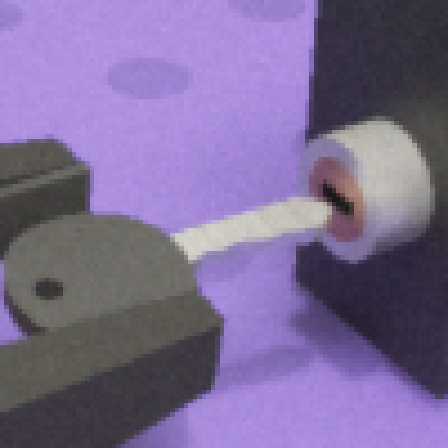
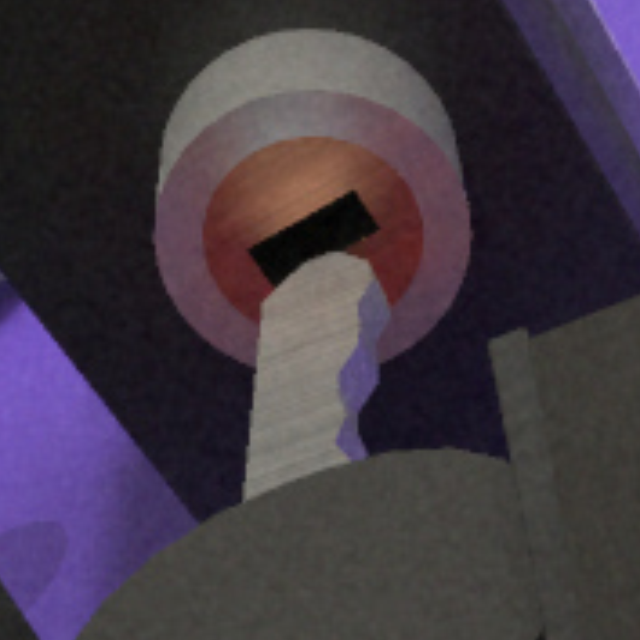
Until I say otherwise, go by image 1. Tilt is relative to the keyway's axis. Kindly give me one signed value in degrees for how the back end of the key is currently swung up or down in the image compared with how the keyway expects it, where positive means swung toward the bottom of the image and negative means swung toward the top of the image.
-2°
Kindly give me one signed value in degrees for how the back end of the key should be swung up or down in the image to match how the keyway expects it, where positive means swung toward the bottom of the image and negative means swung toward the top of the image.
+2°
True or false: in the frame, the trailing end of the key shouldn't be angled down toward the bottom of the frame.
False
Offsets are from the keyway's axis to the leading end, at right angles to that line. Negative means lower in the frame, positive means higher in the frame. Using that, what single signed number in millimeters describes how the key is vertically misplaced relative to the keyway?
-1 mm
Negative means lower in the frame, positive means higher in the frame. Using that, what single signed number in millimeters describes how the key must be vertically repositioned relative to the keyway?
+1 mm
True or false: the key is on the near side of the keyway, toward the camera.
False
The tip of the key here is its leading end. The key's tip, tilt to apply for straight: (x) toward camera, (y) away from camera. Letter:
y
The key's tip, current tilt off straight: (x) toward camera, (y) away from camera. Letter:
x
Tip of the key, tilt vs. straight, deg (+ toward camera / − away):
3°
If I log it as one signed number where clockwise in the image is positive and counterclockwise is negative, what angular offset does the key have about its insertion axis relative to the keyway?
7°
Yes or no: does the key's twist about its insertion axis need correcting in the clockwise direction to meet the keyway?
No
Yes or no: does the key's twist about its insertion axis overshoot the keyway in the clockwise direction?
Yes
